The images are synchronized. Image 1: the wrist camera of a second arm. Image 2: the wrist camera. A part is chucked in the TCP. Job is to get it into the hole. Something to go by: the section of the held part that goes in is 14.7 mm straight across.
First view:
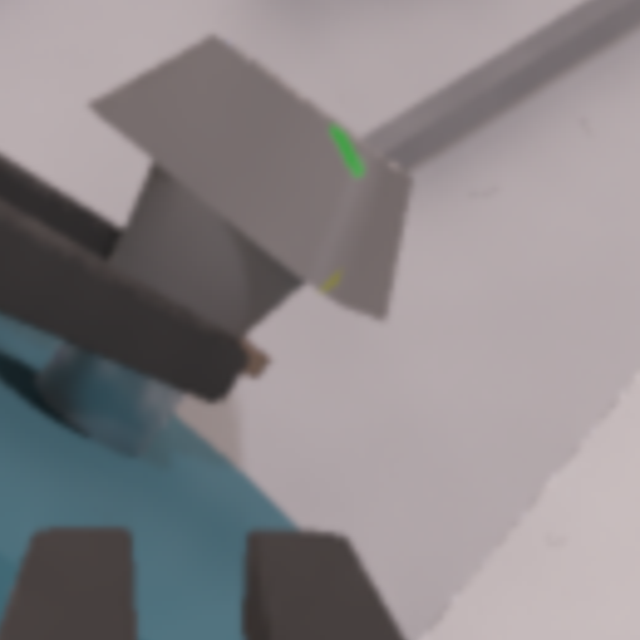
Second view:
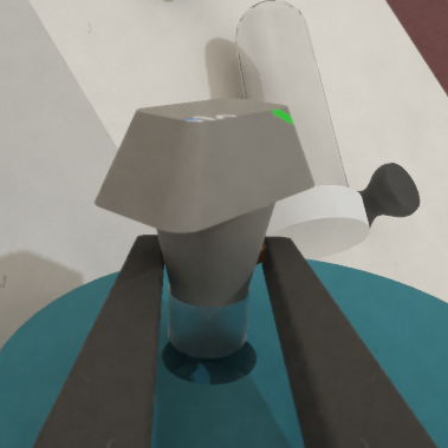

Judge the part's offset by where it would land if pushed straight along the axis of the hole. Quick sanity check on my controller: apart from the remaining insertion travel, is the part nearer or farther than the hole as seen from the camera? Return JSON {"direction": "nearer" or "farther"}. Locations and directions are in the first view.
{"direction": "farther"}
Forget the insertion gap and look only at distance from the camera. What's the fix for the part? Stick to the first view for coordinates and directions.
Move it toward the camera.
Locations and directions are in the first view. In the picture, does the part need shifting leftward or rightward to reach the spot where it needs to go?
It needs shifting leftward.
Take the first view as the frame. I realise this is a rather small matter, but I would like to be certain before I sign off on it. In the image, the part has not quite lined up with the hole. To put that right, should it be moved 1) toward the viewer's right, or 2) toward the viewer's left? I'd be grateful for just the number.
2
